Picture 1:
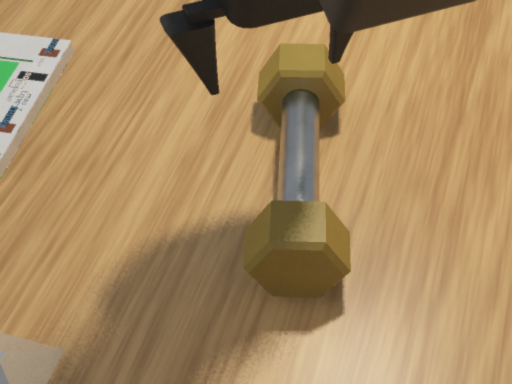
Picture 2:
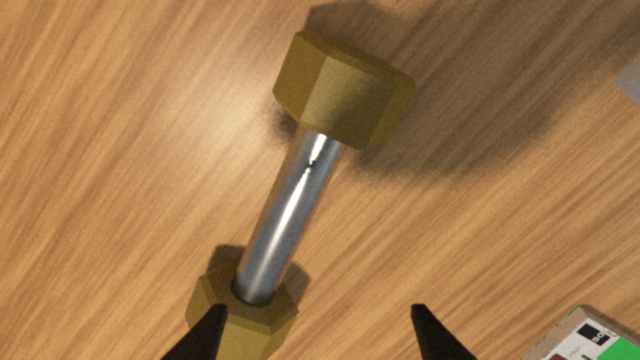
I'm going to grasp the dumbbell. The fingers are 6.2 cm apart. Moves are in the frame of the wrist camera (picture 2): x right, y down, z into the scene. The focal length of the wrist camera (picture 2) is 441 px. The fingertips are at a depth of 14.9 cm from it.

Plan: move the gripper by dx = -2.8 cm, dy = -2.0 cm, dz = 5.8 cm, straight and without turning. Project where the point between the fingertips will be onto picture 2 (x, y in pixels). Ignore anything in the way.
[260, 231]

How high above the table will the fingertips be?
3.4 cm

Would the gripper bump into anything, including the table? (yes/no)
no

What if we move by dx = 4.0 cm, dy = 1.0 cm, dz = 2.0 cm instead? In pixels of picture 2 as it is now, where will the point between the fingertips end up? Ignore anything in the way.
[422, 319]

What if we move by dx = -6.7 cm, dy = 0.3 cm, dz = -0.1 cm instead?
[119, 320]

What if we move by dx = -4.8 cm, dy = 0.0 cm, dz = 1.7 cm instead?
[190, 296]
